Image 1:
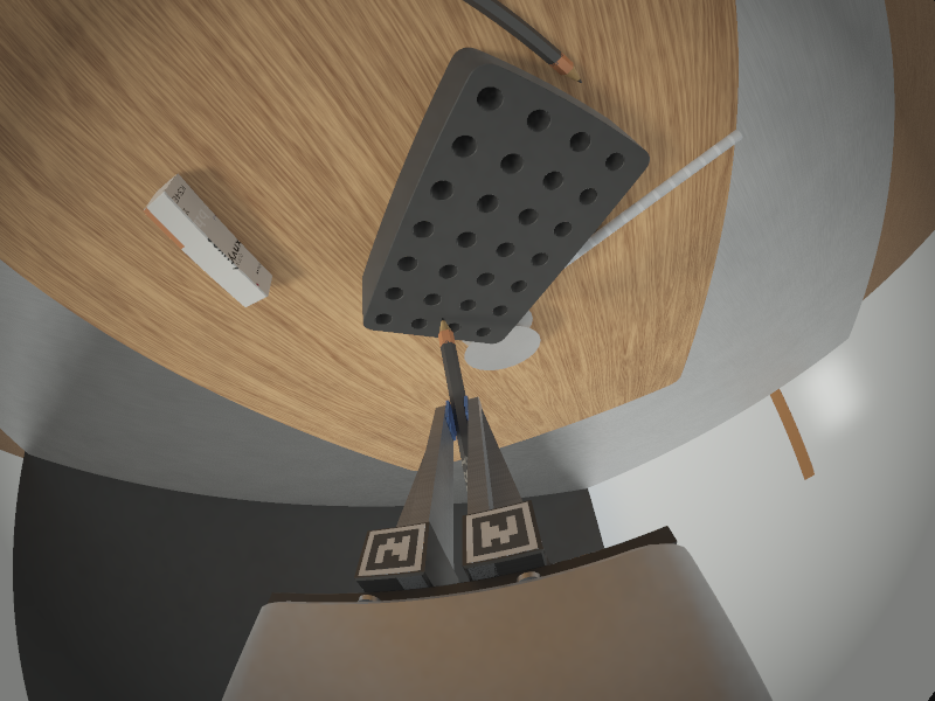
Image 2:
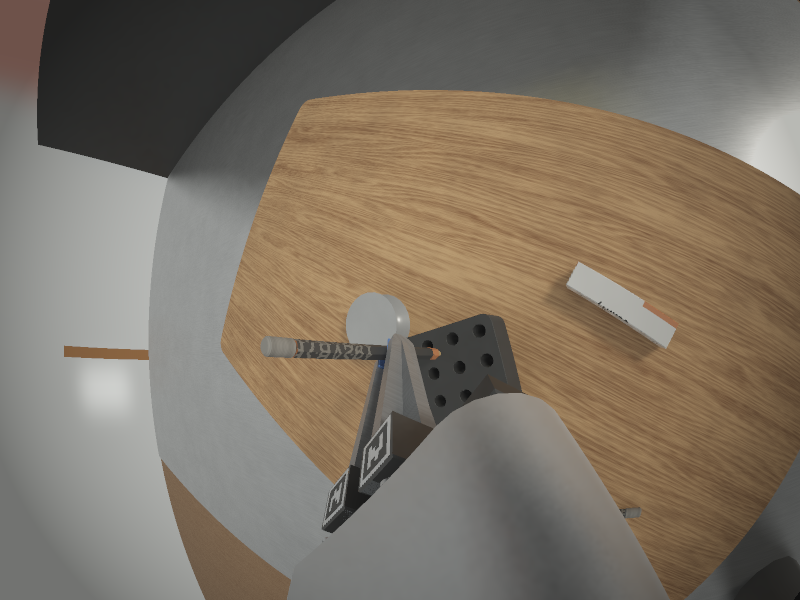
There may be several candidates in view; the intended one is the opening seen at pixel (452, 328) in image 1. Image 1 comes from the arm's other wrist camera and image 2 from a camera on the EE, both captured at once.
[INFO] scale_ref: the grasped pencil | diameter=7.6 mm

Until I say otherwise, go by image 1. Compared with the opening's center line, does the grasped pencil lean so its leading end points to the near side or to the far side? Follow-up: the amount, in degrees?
5° to the near side
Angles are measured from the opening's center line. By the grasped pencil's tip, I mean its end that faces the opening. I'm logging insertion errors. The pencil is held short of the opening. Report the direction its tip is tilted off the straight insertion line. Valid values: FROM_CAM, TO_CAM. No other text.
TO_CAM
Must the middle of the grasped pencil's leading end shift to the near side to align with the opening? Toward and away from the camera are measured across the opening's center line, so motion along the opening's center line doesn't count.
no
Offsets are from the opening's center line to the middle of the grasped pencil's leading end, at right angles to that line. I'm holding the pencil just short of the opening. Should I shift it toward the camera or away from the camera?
I should shift it away from the camera.
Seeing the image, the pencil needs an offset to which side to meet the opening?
The right
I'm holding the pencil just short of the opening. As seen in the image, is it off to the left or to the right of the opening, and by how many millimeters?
To the left, 4 mm
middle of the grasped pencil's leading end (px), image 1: [442, 318]
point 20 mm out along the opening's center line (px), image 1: [459, 359]
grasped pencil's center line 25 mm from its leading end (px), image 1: [450, 361]
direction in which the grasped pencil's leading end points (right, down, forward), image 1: [-0.18, -0.87, 0.46]
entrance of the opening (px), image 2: [427, 346]
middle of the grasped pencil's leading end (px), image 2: [441, 353]
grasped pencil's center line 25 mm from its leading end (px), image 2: [420, 353]
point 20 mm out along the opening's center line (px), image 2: [412, 347]
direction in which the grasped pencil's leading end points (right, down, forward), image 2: [0.61, 0.16, 0.78]
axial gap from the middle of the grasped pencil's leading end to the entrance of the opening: 0 mm
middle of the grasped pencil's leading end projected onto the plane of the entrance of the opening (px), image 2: [441, 353]
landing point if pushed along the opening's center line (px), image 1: [442, 317]
